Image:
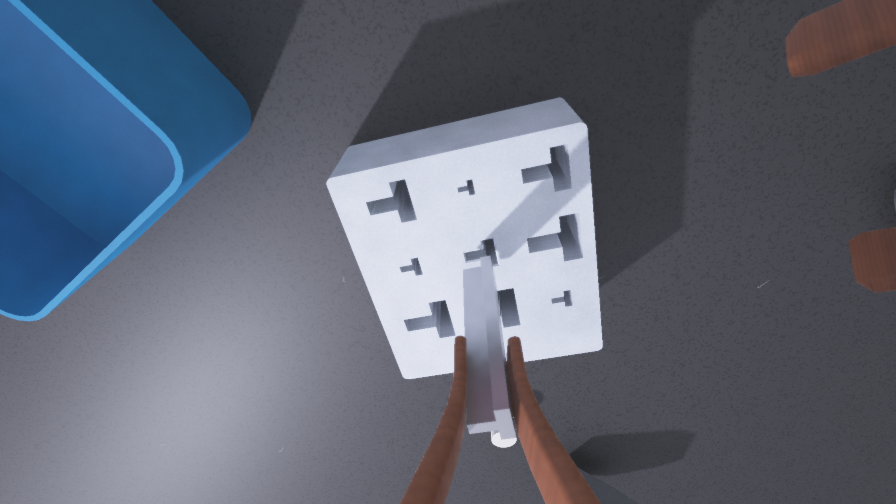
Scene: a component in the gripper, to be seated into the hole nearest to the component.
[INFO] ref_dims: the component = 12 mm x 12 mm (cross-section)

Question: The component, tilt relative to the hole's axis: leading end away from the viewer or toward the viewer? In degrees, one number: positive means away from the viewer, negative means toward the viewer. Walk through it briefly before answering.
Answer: If it were straight, the component would be seen about 34° from end-on
It's seen about 34° from end-on
Its rear end leans 34 - 34 = 0°
Answer: 0

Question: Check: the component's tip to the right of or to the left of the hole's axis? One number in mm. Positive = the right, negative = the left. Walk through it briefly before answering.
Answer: Leading end at [478, 270], hole at [480, 254]
Gap along the axis ≈ 5.8 mm
Pushed straight in, it lands at [477, 262]
Its miss has a component of 3.6 px to the left
Scale that way ≈ 2.43 px/mm
Offset = 3.6 / 2.43 = 1.5 mm
Answer: -1.5

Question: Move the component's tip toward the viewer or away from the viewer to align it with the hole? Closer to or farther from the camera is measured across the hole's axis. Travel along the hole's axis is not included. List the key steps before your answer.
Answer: Leading end at [478, 270], hole at [480, 254]
Gap along the axis ≈ 5.8 mm
Pushed straight in, it lands at [477, 262]
Its miss has a component of 7.8 px away from the viewer
Scale that way ≈ 2.05 px/mm
Offset = 7.8 / 2.05 = 3.8 mm
Answer: Toward

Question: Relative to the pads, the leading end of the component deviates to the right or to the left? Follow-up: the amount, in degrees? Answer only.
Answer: 1° left
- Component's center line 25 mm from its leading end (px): [481, 309]
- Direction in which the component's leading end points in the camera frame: [0.02, -0.53, 0.85]
